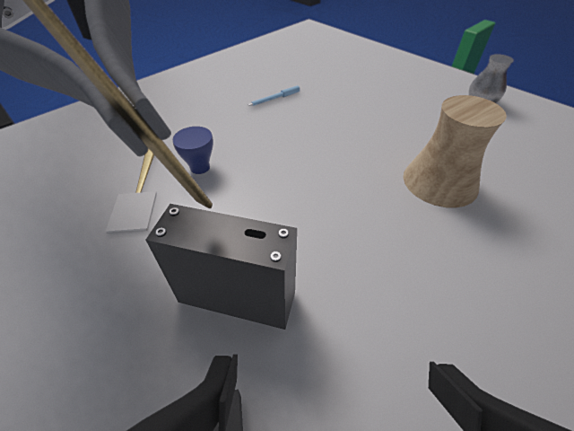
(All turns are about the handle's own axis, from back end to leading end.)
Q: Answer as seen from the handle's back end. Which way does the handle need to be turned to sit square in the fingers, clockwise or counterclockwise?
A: clockwise

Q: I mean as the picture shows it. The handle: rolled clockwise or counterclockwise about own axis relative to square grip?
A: counterclockwise

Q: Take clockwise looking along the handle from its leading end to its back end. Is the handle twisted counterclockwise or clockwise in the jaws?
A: clockwise
